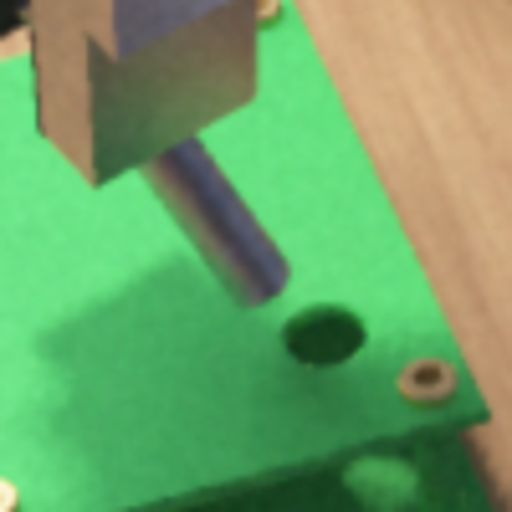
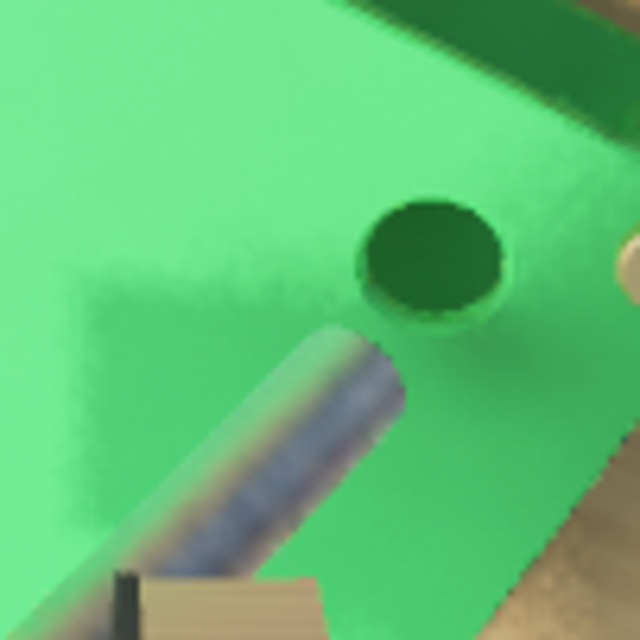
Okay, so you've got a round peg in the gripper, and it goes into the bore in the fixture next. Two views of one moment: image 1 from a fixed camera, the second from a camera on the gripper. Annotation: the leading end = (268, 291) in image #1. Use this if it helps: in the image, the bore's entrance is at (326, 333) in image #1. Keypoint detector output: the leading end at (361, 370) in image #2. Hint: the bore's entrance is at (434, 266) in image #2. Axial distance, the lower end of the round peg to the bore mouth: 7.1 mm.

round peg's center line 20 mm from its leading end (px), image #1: (170, 158)
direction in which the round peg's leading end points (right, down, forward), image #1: [0.55, 0.76, 0.34]
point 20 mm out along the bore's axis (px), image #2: (421, 432)
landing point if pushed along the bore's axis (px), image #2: (368, 315)
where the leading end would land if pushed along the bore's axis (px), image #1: (275, 334)
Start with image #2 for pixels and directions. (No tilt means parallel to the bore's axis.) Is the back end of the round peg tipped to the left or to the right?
left
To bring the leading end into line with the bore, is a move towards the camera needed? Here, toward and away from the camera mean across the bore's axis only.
yes
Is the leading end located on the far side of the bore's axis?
yes
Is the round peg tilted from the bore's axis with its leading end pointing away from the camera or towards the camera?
towards
